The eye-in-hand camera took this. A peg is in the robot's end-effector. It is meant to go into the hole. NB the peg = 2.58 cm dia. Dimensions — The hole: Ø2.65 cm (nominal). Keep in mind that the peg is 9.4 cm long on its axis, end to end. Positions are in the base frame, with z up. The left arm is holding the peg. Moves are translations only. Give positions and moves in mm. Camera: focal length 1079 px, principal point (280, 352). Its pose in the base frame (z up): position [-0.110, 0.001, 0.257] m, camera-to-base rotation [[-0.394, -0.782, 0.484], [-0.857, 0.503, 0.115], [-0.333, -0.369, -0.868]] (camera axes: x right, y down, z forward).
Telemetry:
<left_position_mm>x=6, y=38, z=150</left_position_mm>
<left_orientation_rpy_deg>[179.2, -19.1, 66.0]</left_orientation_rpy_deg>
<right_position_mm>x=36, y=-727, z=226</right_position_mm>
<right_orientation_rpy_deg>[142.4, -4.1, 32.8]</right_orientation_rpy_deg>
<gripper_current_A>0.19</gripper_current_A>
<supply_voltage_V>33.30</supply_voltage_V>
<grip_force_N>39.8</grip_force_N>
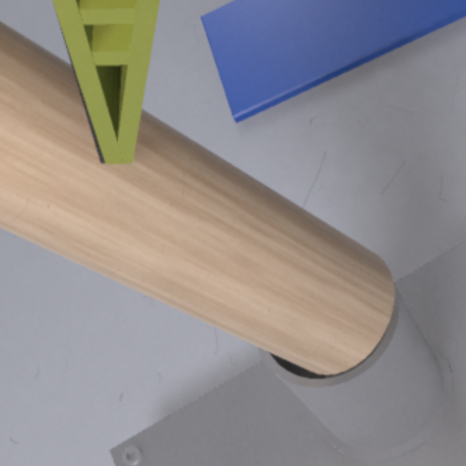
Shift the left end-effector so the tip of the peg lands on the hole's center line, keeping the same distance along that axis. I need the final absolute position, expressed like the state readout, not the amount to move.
x=9, y=41, z=150

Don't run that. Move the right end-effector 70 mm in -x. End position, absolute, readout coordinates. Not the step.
x=-34, y=-727, z=226

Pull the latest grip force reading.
39.8 N
